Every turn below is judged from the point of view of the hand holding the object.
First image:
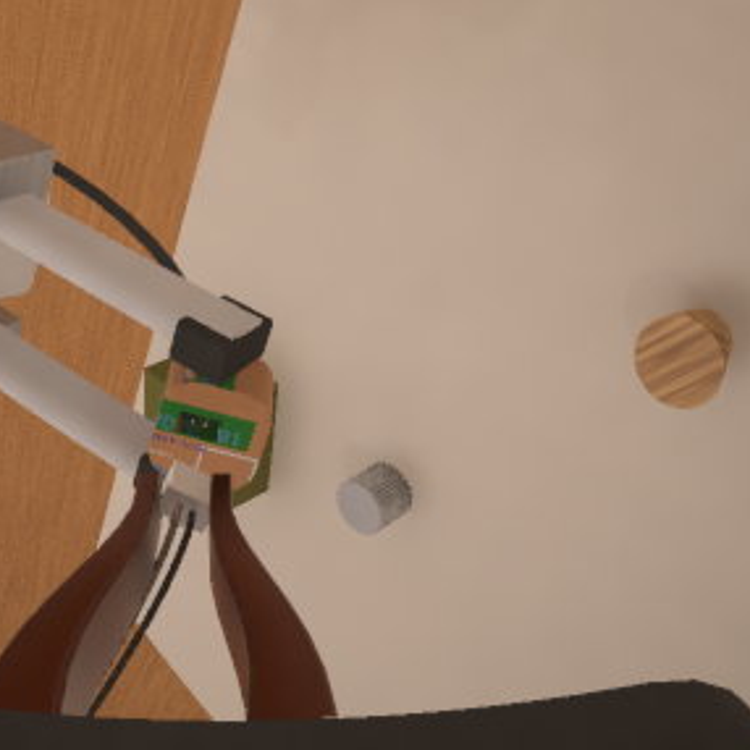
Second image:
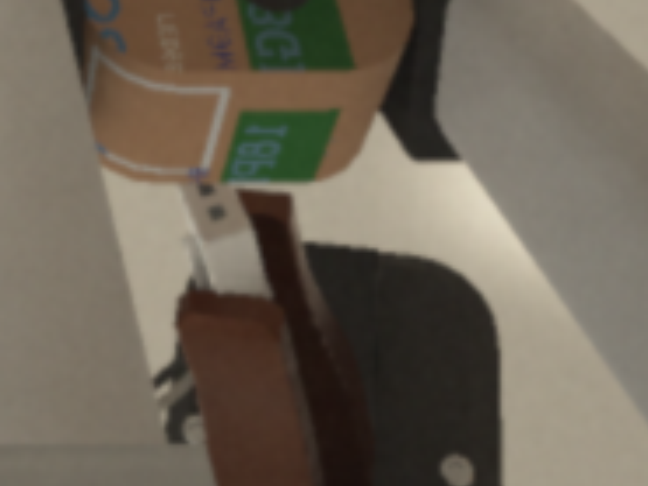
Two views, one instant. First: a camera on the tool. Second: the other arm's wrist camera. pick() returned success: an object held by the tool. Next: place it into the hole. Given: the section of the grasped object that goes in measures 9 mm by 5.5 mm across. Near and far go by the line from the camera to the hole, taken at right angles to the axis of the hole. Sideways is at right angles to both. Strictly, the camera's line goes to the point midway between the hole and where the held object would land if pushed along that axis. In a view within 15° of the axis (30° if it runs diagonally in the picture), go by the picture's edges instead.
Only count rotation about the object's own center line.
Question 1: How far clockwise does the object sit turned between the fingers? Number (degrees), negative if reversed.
28
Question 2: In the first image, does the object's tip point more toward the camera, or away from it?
Away
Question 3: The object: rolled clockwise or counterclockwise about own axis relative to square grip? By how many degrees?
28° clockwise
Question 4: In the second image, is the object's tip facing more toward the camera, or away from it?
Toward
